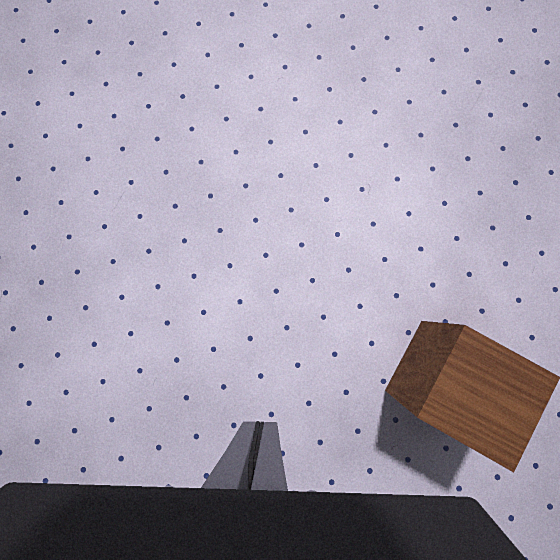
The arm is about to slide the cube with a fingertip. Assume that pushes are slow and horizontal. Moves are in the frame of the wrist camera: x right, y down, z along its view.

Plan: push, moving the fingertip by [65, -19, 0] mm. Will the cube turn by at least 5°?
No.

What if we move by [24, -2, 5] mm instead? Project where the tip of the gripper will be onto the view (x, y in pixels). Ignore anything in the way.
[314, 432]

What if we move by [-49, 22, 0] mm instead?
[145, 492]
